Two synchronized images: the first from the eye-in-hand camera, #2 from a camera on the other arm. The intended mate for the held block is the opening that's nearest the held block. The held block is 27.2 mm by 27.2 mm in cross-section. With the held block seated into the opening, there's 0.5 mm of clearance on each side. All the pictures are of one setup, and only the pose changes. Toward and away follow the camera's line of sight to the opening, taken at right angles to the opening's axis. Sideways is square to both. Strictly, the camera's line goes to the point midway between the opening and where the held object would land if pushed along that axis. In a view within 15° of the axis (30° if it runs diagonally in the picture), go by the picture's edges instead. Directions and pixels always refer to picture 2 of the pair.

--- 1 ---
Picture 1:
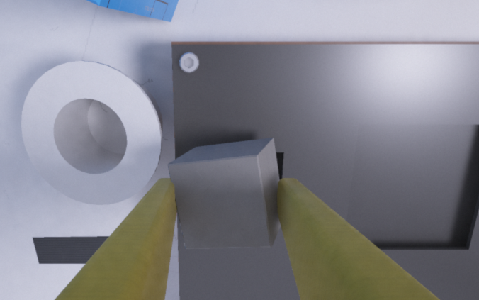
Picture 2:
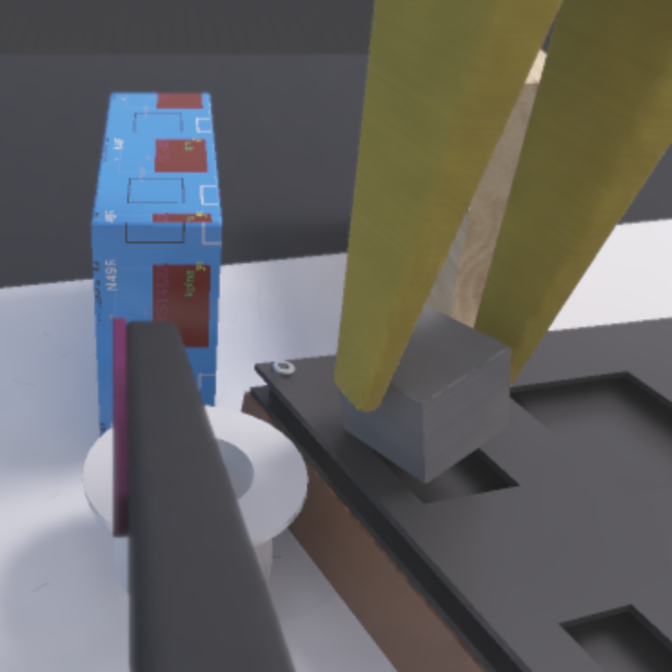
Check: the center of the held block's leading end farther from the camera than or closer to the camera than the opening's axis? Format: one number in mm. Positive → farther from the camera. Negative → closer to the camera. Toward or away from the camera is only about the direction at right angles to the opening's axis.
3
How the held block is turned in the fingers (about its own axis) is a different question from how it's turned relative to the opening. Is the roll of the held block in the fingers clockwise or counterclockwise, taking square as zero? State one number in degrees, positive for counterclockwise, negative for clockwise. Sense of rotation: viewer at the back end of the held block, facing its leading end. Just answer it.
11
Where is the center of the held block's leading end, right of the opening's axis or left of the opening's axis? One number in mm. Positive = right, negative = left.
-5
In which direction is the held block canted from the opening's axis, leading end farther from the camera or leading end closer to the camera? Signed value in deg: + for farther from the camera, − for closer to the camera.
13
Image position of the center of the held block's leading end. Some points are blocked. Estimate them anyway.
x=424, y=428
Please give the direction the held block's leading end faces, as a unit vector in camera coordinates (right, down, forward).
[0.18, 0.79, 0.59]

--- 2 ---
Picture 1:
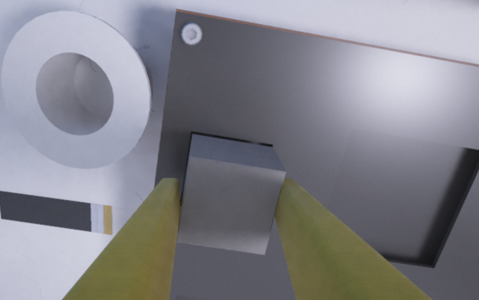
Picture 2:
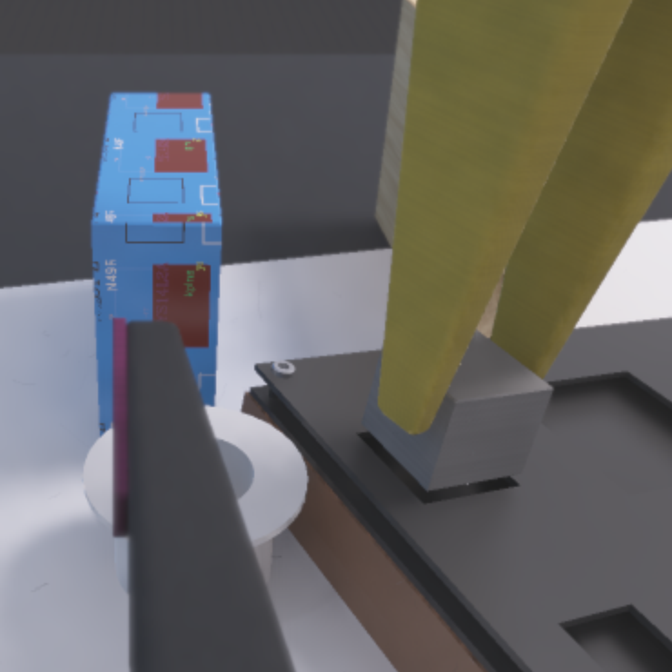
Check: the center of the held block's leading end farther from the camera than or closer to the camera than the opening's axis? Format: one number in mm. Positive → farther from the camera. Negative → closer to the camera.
0
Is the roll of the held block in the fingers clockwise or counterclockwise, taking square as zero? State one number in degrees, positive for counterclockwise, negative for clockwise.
-10
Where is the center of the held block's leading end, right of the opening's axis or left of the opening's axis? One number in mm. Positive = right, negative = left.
0
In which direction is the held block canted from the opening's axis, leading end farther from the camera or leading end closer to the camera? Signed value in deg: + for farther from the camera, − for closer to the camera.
0
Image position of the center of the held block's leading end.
x=439, y=449
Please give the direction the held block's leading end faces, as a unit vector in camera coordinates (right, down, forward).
[-0.12, 0.86, 0.50]

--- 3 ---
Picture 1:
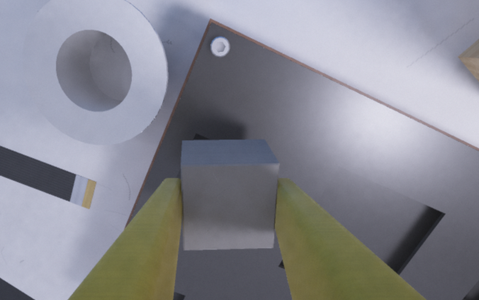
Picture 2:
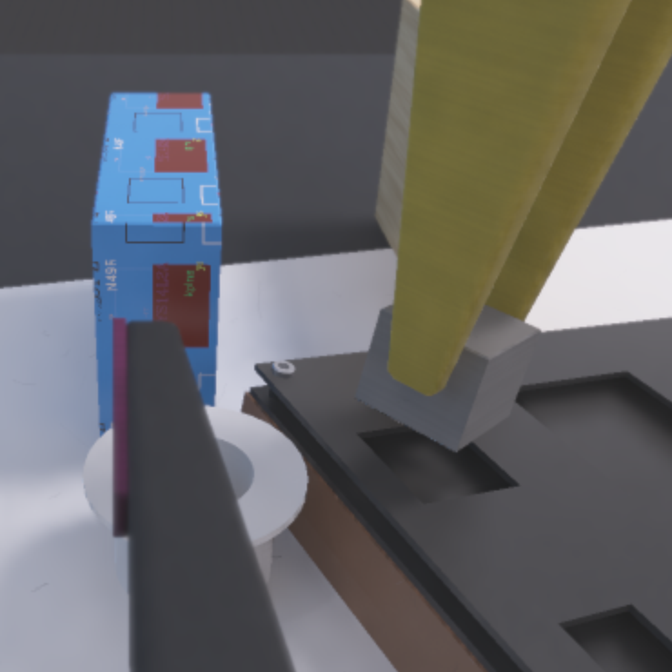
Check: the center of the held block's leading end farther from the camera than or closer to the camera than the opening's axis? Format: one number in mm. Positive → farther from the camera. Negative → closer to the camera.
4
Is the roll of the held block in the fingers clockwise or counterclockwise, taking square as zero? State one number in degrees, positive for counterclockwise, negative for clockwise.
0
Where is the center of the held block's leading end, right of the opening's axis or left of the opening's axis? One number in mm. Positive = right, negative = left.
-5
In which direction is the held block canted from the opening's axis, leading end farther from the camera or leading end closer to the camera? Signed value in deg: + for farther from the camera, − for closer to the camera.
-3
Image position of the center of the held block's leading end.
x=432, y=408
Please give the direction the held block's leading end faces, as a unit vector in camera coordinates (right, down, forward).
[-0.16, 0.87, 0.47]
